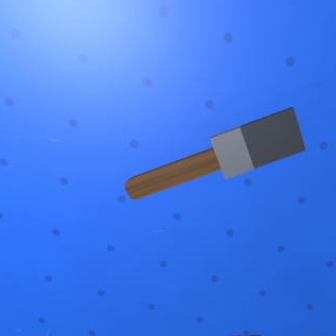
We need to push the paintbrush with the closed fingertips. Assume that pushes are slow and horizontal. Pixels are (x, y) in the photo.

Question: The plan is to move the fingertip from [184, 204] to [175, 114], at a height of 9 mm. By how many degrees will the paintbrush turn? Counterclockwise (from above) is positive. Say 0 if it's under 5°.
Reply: -45
